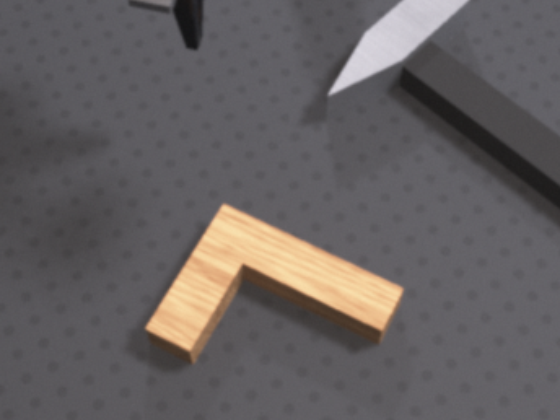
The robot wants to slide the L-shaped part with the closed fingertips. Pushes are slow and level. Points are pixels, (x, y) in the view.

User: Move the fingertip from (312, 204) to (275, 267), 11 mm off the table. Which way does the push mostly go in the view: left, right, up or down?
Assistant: down

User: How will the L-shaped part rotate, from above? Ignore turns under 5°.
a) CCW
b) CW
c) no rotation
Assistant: c
